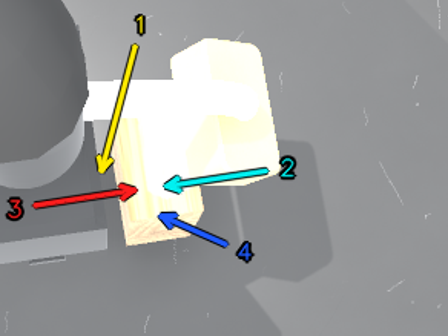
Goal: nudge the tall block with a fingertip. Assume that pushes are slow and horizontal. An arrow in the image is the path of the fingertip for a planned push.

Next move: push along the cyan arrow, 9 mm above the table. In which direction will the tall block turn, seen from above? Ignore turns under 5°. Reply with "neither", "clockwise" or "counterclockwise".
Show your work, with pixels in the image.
The push goes from (266, 170) to (166, 186).
In the image, it goes mostly left.
The center of mass is at (153, 176). Projected to the push's height, it's at (150, 188).
The push's line passes through the center of mass.
Pushing left, through the center of mass, slides it with almost no turn.
Answer: neither
